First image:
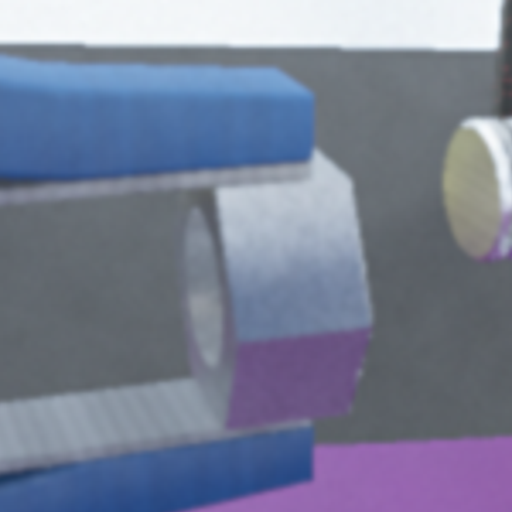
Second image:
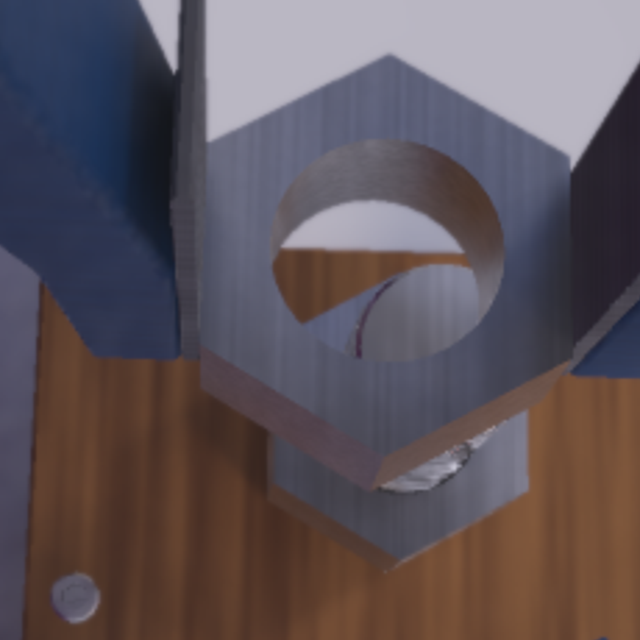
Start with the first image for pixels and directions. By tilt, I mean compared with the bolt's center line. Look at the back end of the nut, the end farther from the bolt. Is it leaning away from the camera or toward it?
Away

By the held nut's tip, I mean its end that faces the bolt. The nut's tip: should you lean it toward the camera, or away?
away

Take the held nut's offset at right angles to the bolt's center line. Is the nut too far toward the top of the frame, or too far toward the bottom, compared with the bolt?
Too far toward the bottom

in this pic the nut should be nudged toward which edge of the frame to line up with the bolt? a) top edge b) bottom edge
a

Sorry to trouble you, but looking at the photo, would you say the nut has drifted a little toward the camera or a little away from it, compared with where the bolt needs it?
away

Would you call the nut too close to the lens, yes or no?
No
